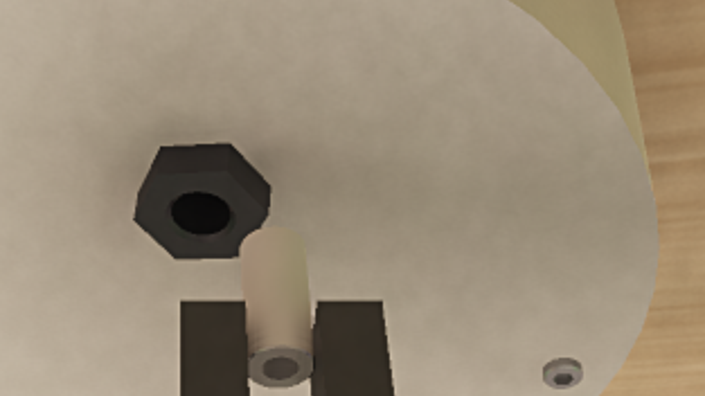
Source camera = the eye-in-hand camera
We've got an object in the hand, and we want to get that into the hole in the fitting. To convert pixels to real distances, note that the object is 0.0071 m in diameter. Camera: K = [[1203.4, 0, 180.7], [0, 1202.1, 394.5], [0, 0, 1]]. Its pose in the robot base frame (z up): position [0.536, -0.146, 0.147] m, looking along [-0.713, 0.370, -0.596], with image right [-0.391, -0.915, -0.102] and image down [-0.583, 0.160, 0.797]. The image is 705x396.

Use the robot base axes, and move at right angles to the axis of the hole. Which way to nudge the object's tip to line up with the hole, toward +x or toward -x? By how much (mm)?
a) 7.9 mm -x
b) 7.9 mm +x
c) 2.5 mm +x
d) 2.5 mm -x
a
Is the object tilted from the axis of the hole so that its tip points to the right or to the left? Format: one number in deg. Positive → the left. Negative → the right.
+5.8
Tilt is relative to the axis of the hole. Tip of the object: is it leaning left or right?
Left.
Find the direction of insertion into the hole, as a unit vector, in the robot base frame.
[0.00, 0.00, -1.00]
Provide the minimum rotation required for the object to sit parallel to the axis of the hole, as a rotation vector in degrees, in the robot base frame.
[-5, 2, 0]
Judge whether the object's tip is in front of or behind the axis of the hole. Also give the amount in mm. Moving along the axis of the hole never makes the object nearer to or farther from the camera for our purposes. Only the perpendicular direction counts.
12.9 mm in front
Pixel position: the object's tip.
(272, 249)
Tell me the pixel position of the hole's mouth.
(200, 217)
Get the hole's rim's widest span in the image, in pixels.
60
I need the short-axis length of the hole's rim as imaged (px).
43
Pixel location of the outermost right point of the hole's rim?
(230, 220)
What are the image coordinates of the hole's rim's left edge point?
(170, 214)
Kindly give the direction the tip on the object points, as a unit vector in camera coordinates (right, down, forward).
[0.00, -0.80, 0.60]
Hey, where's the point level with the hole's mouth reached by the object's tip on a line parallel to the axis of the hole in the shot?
(280, 146)
